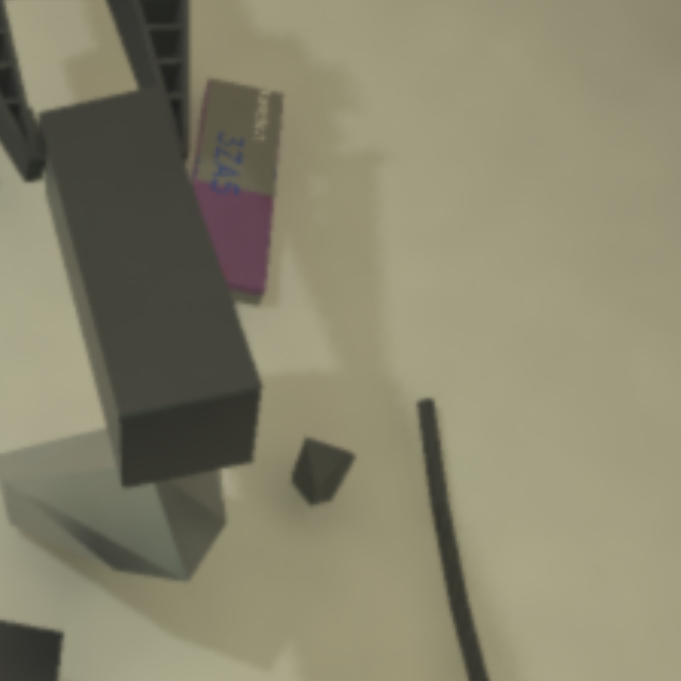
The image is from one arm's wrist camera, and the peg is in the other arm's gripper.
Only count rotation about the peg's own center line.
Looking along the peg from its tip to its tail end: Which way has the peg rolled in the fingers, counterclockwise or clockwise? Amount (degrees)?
counterclockwise, 14 degrees
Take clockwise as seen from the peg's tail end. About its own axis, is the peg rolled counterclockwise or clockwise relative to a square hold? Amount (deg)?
clockwise, 14 degrees
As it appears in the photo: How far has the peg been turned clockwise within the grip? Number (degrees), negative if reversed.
-14
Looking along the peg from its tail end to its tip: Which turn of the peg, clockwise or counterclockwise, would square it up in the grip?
counterclockwise
